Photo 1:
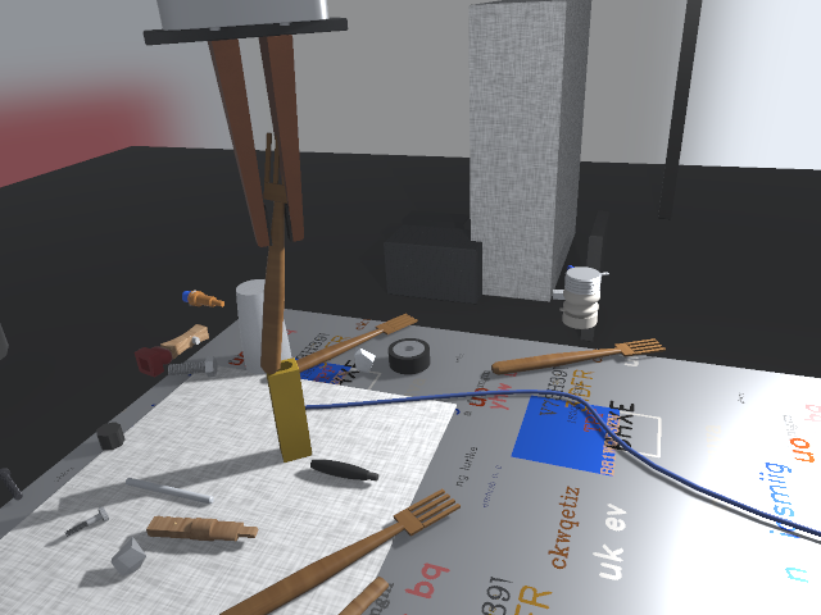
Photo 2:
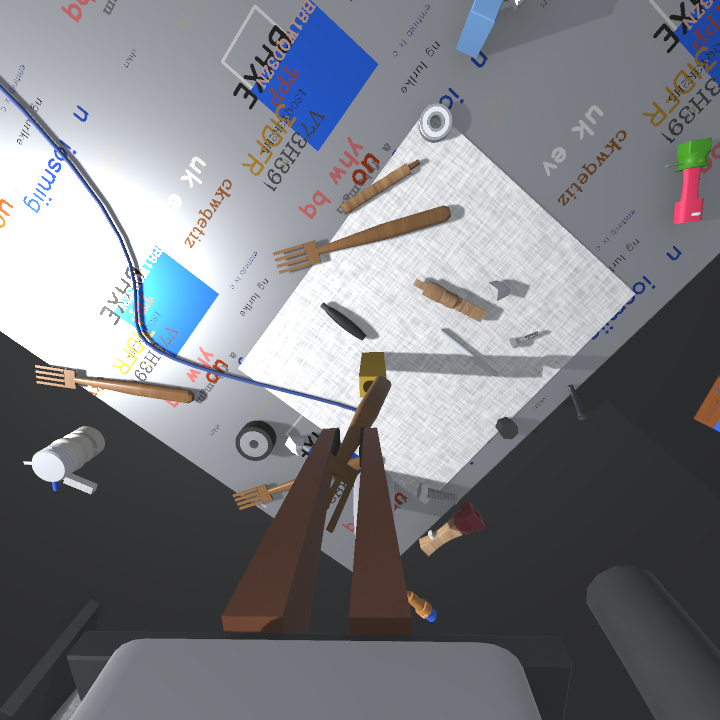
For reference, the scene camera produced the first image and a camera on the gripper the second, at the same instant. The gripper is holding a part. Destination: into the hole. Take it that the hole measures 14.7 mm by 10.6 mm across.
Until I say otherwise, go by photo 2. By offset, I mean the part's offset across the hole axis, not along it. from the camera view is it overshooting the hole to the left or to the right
to the right
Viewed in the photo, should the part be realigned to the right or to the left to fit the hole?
Left
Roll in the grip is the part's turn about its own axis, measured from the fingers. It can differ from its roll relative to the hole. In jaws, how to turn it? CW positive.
-31°
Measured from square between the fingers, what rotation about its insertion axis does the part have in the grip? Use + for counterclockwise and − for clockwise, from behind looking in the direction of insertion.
-31°
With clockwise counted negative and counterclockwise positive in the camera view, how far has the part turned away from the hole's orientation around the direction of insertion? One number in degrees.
-31°
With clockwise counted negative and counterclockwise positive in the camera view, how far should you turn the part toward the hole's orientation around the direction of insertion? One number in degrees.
+31°
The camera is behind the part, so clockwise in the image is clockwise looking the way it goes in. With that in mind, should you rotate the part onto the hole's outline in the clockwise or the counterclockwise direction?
Rotate it in the counterclockwise direction.
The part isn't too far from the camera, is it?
No, it isn't.
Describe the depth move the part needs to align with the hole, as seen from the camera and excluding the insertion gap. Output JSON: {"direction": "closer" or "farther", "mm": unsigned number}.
{"direction": "farther", "mm": 4}
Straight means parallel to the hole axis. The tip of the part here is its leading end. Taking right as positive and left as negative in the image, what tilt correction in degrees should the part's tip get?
-11°
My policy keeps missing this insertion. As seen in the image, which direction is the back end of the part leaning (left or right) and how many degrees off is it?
Left, 11 degrees
